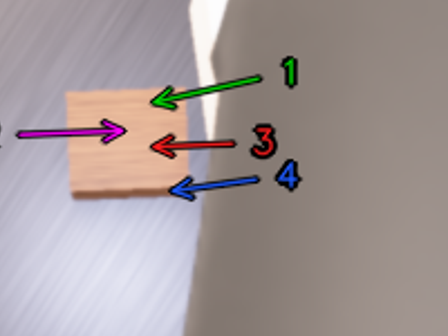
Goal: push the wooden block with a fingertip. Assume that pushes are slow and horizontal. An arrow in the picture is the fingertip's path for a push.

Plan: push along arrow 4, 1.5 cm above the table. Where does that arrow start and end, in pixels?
From (256, 179) to (173, 190)

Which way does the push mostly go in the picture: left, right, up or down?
left

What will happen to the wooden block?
It slides, and turns clockwise by about 10° (seen from above).
